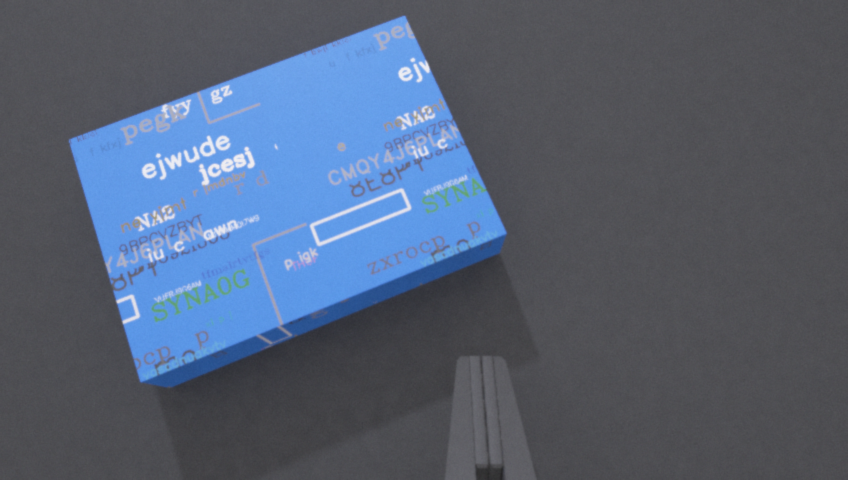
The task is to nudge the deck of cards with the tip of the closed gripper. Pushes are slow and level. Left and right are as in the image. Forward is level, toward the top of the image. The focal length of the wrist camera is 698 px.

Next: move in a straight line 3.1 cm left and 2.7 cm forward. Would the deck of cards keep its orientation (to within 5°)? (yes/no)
yes
